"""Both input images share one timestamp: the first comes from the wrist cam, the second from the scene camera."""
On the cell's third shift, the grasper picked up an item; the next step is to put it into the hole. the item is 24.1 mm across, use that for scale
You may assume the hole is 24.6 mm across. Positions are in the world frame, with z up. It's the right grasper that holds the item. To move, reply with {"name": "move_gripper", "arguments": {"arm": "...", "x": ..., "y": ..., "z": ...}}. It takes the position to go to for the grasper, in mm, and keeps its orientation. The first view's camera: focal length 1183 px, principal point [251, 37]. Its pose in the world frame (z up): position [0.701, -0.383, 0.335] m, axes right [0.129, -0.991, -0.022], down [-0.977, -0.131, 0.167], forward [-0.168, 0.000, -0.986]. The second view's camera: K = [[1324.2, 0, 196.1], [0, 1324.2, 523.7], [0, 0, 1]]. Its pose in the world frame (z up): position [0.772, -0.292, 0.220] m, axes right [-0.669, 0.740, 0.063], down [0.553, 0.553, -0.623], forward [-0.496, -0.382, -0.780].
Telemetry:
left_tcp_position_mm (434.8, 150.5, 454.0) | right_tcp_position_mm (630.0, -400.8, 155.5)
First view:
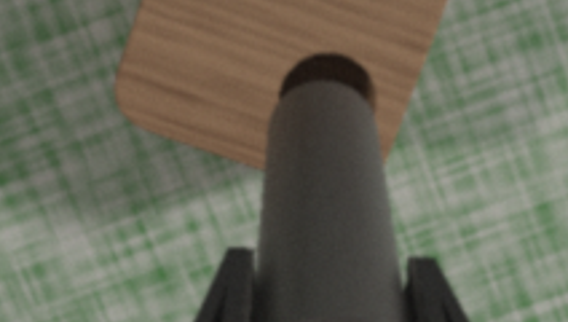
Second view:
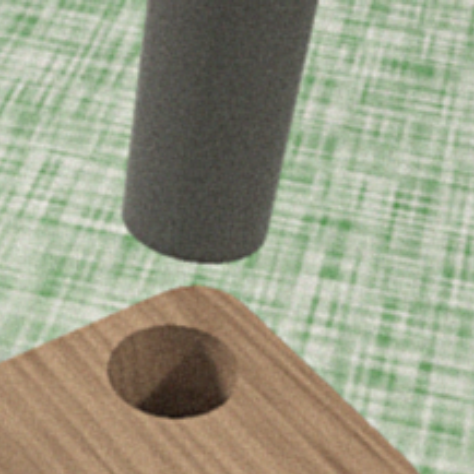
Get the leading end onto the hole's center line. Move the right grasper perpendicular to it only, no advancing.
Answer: {"name": "move_gripper", "arguments": {"arm": "right", "x": 629.5, "y": -403.5, "z": 155.5}}
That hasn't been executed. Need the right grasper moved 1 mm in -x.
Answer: {"name": "move_gripper", "arguments": {"arm": "right", "x": 629.0, "y": -400.8, "z": 155.5}}
